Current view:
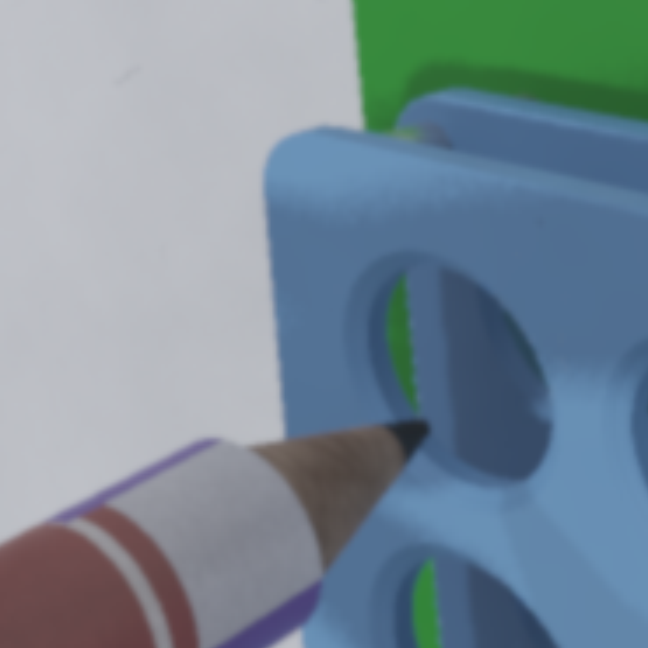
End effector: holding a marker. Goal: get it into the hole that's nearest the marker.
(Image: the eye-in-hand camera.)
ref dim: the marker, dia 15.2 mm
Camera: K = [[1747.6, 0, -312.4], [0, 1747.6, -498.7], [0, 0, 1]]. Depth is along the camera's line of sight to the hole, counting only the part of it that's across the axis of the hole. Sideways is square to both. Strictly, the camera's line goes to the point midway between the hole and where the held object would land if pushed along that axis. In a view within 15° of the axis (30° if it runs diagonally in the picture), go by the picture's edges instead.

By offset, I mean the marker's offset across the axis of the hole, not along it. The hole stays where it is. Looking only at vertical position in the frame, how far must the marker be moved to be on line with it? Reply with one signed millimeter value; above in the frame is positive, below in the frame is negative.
+2.9 mm
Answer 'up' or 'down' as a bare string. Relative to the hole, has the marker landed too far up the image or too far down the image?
down
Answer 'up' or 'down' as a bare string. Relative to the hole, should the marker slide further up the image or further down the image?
up
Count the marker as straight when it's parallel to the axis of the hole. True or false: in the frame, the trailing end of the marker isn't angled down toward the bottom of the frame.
False
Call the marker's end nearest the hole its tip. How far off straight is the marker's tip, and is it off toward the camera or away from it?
5.5°, away from the camera
